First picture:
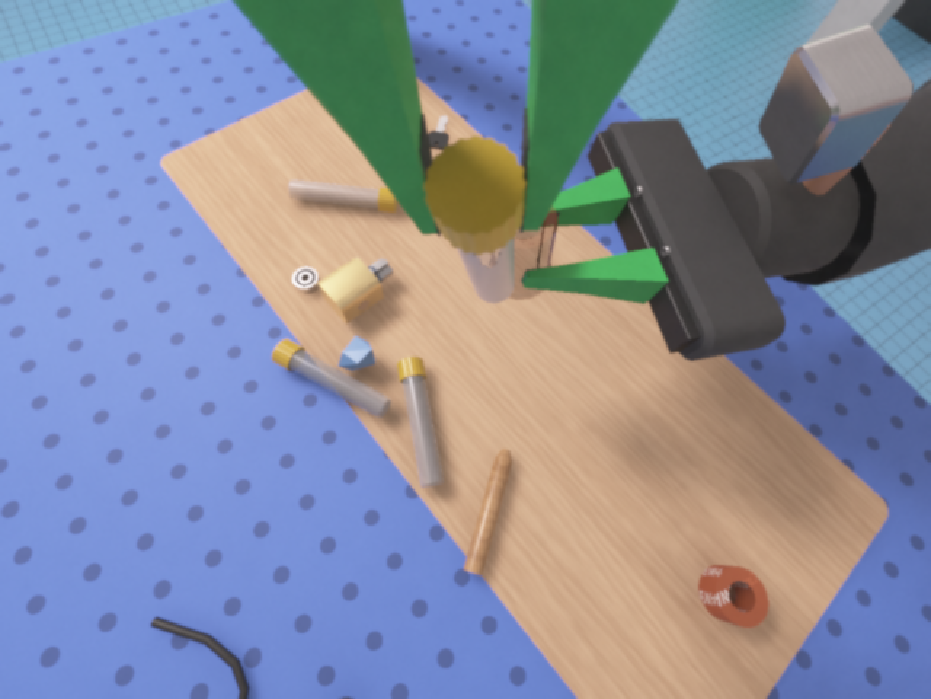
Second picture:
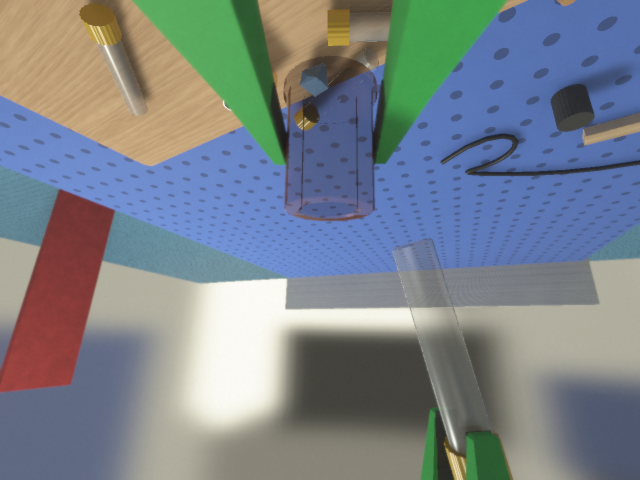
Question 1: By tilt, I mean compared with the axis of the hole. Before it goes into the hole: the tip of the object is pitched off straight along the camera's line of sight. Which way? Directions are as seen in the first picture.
Away from the lens
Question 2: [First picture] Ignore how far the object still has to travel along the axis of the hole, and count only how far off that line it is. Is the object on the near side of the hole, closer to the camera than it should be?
Yes
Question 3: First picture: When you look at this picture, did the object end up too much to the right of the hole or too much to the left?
left
